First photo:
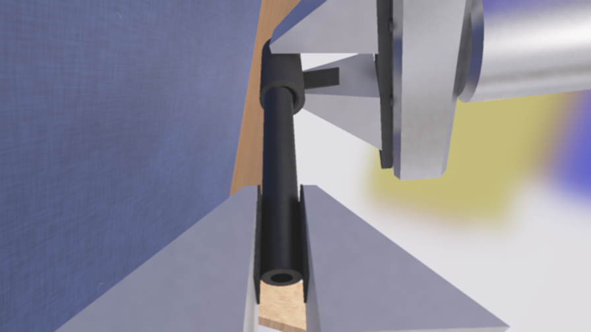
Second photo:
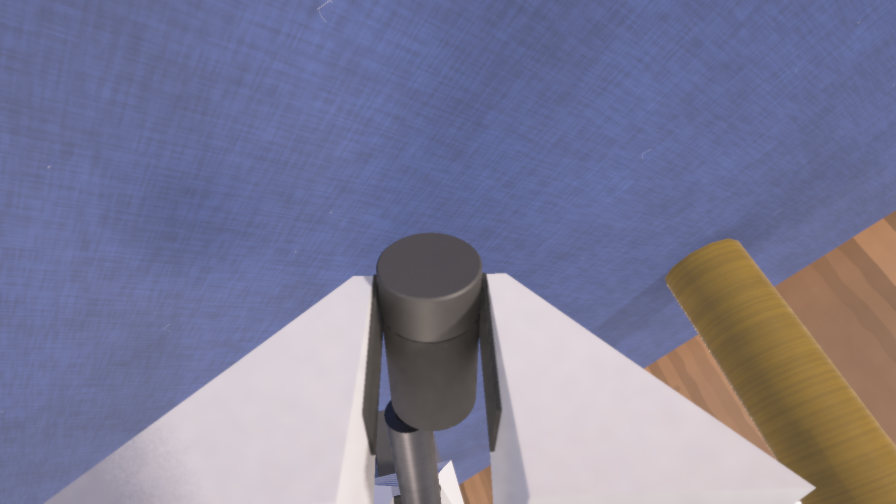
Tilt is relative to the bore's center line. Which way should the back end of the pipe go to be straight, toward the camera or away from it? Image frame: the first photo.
Toward the camera, by 2°.

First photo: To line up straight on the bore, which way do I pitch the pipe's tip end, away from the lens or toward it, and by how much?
Away from the lens, 2°

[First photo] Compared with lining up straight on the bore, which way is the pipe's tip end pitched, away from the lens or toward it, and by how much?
Toward the lens, 2°

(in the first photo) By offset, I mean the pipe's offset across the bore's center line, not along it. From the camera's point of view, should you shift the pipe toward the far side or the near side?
The far side

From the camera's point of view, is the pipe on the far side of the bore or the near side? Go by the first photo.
The near side

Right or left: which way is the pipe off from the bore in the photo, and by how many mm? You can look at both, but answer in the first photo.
Left, 2 mm

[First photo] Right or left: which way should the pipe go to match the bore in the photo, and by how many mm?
Right, 2 mm
